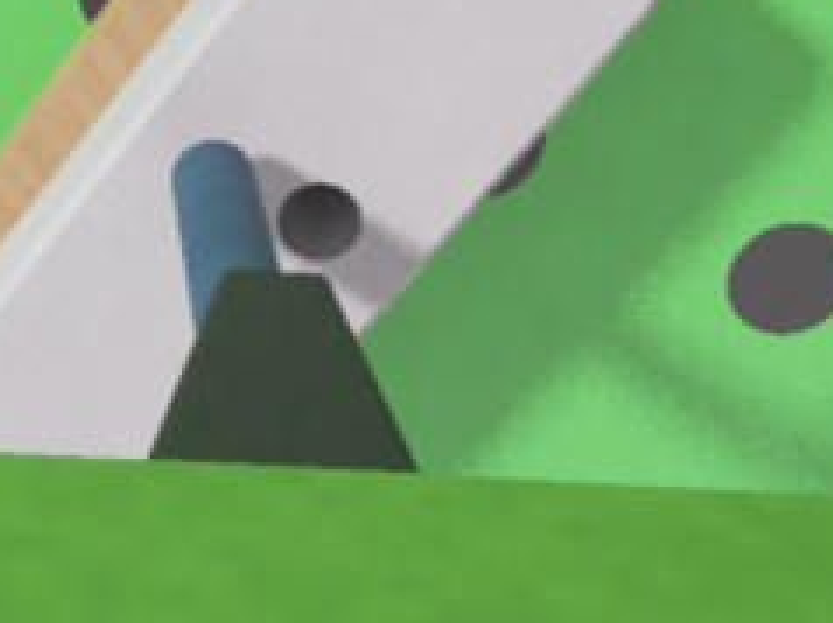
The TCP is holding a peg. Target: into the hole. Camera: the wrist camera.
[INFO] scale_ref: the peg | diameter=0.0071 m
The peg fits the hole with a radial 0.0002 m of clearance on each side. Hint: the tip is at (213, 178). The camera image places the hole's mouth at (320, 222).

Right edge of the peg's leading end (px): (255, 175)
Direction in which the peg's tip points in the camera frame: [-0.11, -0.44, 0.89]
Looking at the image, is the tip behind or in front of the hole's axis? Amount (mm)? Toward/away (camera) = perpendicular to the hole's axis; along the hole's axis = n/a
In front, 6 mm
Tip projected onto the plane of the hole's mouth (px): (213, 159)
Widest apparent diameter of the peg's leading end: 85 px
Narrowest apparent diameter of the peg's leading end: 77 px
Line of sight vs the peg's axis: 24°
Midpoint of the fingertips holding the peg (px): (264, 406)
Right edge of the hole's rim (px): (363, 220)
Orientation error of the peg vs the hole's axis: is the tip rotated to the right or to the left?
Left
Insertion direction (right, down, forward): [-0.01, -0.43, 0.90]
